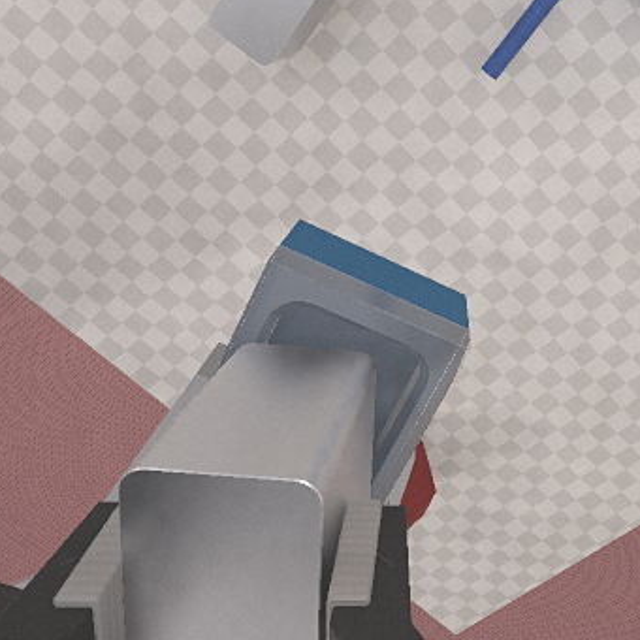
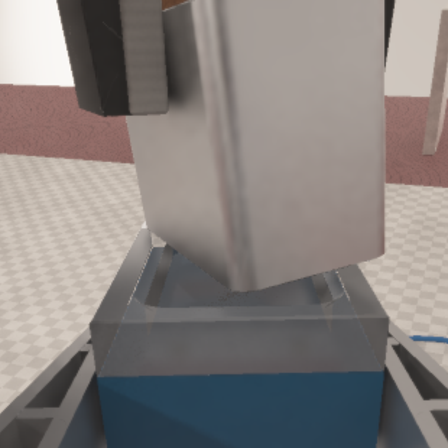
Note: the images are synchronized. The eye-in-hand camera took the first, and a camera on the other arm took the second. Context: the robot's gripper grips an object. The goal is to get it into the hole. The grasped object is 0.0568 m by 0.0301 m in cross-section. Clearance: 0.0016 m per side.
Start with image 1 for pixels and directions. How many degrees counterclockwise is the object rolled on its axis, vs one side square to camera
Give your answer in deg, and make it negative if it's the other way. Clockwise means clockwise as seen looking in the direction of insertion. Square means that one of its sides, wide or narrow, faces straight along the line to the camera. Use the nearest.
21
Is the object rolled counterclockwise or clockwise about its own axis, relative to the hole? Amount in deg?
Counterclockwise, 23°
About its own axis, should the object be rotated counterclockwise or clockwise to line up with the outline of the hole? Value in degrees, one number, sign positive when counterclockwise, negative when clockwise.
-23
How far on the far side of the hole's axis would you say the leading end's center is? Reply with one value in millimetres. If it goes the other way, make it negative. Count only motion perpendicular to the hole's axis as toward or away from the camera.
2.8
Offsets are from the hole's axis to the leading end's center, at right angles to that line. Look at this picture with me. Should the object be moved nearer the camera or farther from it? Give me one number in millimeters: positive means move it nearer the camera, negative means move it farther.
+2.8 mm
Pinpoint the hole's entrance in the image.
(301, 444)
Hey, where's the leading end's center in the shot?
(303, 466)
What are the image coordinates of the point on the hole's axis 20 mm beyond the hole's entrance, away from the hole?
(278, 511)
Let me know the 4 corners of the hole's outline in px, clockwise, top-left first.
(285, 301), (428, 363), (314, 571), (177, 522)
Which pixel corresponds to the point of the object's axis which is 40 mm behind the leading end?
(224, 630)
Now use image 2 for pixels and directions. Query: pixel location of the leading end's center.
(249, 238)
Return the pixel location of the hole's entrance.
(237, 249)
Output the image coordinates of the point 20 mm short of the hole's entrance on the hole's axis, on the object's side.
(235, 150)
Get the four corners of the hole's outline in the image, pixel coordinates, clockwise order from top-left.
(172, 216), (301, 213), (338, 299), (139, 303)
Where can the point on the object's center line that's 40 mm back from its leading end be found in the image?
(224, 16)
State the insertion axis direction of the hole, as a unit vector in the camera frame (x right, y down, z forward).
[0.02, 0.89, 0.45]
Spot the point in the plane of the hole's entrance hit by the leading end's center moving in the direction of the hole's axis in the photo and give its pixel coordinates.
(249, 252)
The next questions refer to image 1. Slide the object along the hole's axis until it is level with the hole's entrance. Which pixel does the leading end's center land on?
(306, 457)
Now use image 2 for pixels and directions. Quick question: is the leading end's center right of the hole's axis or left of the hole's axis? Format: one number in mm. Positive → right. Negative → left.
2.4
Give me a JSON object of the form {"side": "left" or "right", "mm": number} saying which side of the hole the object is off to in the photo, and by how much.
{"side": "right", "mm": 2.4}
